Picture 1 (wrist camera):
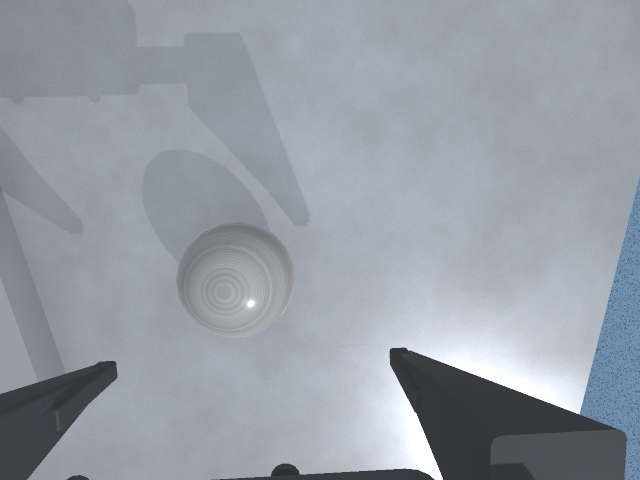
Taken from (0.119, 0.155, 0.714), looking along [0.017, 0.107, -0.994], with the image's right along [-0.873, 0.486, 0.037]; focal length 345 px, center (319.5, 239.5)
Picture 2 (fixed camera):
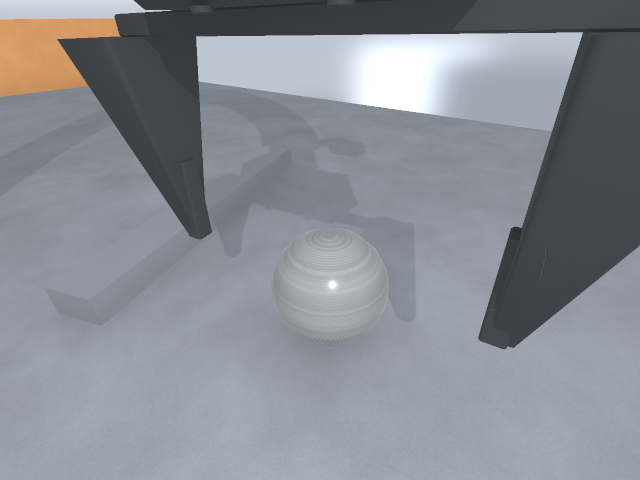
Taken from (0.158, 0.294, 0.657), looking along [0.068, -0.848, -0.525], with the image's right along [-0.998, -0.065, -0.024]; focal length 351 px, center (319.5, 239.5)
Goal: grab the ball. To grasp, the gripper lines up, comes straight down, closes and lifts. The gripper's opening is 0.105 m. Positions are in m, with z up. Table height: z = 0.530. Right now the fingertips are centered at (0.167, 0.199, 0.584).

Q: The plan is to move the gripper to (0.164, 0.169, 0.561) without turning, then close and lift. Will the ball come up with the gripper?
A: Yes.

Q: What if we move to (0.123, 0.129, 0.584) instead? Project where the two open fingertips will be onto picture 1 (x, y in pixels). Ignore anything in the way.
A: (117, 150) and (406, 143)
